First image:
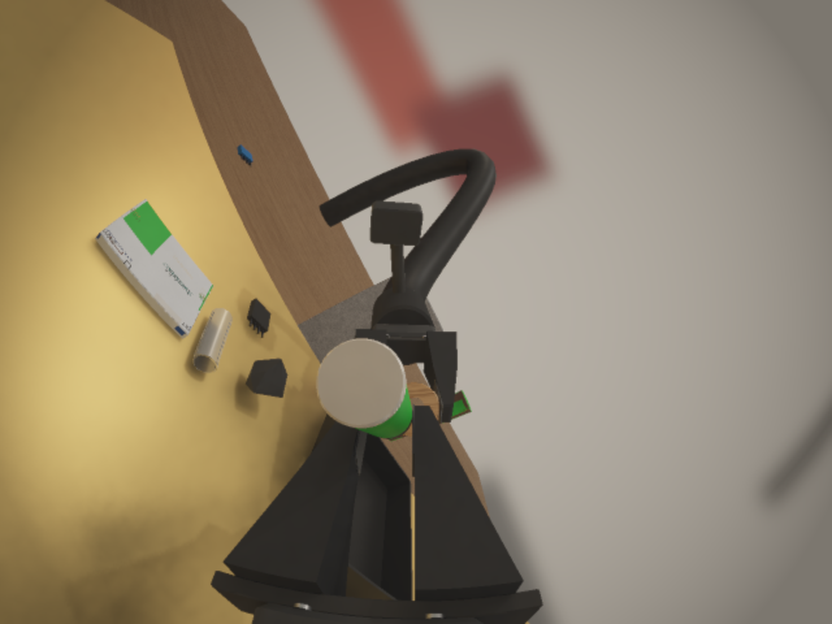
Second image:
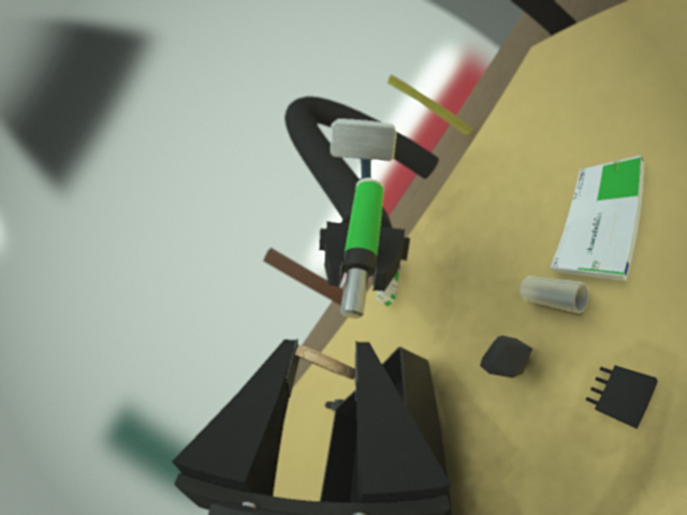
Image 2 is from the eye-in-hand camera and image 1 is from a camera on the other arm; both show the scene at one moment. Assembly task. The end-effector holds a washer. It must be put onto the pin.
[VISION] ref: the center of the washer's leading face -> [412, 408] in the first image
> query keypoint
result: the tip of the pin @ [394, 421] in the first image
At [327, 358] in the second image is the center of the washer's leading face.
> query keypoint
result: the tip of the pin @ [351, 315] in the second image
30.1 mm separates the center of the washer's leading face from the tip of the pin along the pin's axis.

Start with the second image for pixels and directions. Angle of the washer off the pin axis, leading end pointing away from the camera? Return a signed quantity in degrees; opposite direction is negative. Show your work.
If it were straight, the washer would be seen about 85° from end-on
It's seen about 86° from end-on
Its back end leans 86 - 85 = 1° farther from the camera, so its leading end points closer to the camera
=> -1
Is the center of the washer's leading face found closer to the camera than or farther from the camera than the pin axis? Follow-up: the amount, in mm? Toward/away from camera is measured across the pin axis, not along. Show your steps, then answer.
Leading end at [327, 358], pin at [351, 315]
Gap along the axis ≈ 30.1 mm
Pushed straight on, it lands at [336, 308]
Its miss has a component of 4.6 px closer to the camera
Scale that way ≈ 0.43 px/mm
Offset = 4.6 / 0.43 = 10.7 mm
=> 10.7 mm closer
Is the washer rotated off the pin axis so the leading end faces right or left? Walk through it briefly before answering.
Leading end at [327, 358]
10 mm back along its center line: [320, 374]
If it were straight, that would be at [325, 375]
The difference has a component of 4.4 px left
At about 1.79 px/mm, that's 4.4 / 1.79 = 2.5 mm
Its back end leans asin(2.5 / 10) = 14° that way, so its leading end points right
=> right
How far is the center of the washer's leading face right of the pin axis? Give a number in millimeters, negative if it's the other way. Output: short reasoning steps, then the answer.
Leading end at [327, 358], pin at [351, 315]
Gap along the axis ≈ 30.1 mm
Pushed straight on, it lands at [336, 308]
Its miss has a component of 16.0 px left
Scale that way ≈ 1.63 px/mm
Offset = 16.0 / 1.63 = 9.8 mm
=> -9.8
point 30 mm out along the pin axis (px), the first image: [398, 425]
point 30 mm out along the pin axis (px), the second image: [344, 362]
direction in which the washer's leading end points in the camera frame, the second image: [0.39, -0.82, 0.42]
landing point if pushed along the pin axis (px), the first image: [410, 402]
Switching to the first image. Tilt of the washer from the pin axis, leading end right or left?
left
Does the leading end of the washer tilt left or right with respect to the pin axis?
left
